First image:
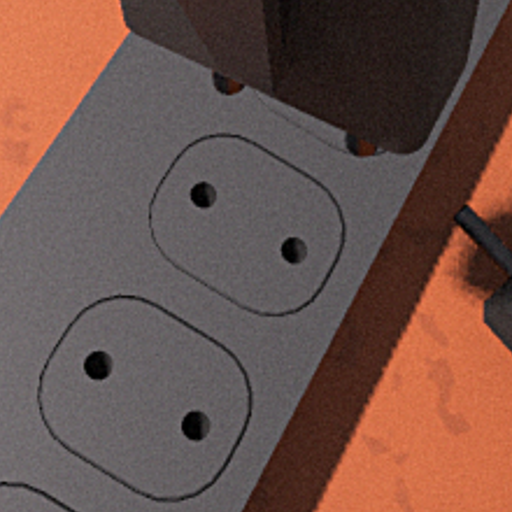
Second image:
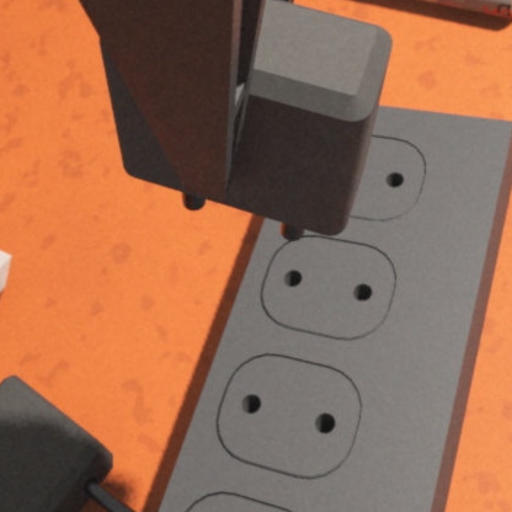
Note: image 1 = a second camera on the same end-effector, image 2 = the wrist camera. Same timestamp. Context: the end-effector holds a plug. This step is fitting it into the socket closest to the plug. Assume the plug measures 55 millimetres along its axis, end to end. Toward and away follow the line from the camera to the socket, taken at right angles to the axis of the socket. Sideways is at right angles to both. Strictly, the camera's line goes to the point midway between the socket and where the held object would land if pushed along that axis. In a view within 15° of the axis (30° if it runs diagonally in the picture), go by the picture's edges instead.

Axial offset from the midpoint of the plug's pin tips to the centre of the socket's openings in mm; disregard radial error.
74.9 mm
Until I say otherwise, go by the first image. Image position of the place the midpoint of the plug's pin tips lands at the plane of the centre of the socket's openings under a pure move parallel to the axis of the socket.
[200, 262]
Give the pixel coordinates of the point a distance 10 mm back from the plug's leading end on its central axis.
[294, 73]
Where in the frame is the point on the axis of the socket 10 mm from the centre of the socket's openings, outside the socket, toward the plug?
[259, 206]
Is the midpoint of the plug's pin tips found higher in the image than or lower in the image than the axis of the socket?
lower
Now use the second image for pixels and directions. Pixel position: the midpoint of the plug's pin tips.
[242, 216]
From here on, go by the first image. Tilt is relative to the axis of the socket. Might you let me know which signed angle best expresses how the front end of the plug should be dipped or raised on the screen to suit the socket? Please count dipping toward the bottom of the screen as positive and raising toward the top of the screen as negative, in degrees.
-7°
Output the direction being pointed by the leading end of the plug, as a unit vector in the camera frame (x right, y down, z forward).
[0.00, 0.55, 0.84]
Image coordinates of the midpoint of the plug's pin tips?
[295, 112]
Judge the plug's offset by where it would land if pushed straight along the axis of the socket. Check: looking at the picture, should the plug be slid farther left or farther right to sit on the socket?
Farther right
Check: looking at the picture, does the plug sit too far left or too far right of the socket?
Too far left
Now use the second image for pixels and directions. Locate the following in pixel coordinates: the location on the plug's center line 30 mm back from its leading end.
[244, 128]
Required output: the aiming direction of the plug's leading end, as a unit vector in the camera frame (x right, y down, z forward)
[0.00, 0.55, 0.84]
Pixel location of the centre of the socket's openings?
[287, 413]
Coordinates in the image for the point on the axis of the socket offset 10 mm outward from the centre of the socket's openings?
[279, 398]
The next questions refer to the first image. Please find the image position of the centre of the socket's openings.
[248, 222]
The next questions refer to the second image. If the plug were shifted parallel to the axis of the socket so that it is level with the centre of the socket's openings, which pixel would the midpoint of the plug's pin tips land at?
[314, 375]
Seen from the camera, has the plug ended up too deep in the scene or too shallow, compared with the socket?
Too deep
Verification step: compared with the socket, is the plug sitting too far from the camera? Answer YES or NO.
YES
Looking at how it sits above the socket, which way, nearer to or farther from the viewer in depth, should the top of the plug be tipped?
Away from the viewer
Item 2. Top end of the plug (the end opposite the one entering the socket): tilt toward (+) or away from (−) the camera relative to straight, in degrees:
10°
